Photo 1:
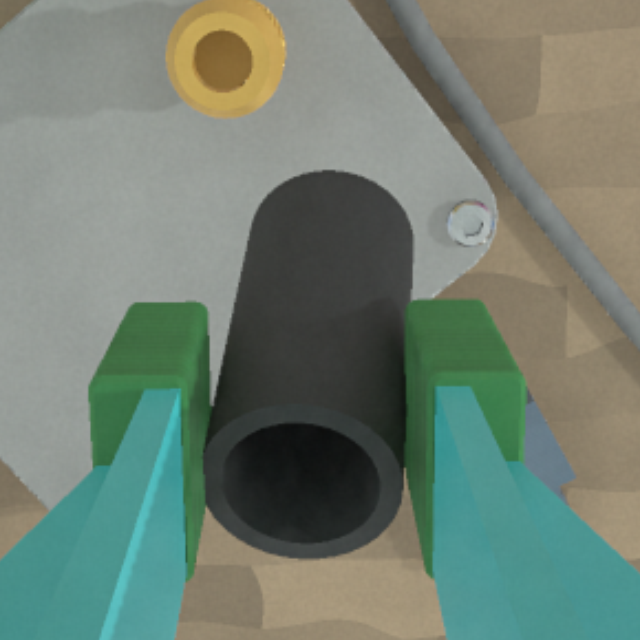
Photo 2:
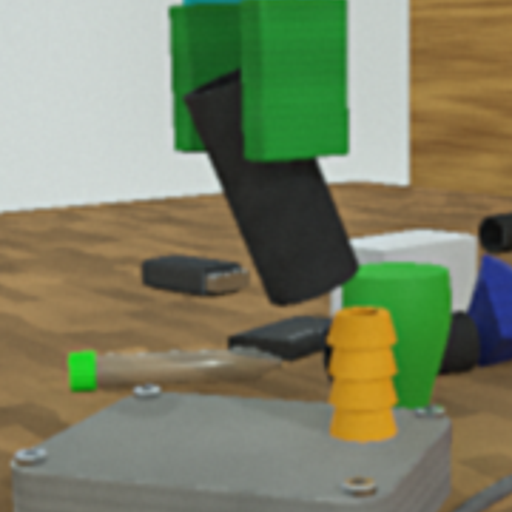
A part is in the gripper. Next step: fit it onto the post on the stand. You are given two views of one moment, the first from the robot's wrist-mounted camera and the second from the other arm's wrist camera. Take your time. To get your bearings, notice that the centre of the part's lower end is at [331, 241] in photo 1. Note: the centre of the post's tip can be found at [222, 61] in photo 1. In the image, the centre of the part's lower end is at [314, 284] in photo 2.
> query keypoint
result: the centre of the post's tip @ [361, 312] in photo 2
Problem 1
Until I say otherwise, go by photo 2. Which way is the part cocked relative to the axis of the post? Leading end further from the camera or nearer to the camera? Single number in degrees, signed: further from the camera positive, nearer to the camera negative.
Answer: +8

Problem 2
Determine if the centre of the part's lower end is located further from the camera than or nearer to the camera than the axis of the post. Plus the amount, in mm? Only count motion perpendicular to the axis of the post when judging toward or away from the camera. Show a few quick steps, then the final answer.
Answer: Leading end at [314, 284], post at [361, 312]
Gap along the axis ≈ 10.0 mm
Pushed straight on, it lands at [315, 333]
Its miss has a component of 20.8 px nearer to the camera
Scale that way ≈ 0.94 px/mm
Offset = 20.8 / 0.94 = 22.1 mm
So: 22.1 mm nearer
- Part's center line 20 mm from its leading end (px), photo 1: [319, 339]
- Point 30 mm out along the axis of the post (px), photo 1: [206, 80]
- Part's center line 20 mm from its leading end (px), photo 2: [277, 192]
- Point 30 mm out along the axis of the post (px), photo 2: [360, 172]
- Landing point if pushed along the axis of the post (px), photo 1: [330, 227]

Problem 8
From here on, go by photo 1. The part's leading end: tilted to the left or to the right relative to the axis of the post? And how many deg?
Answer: 5 deg right
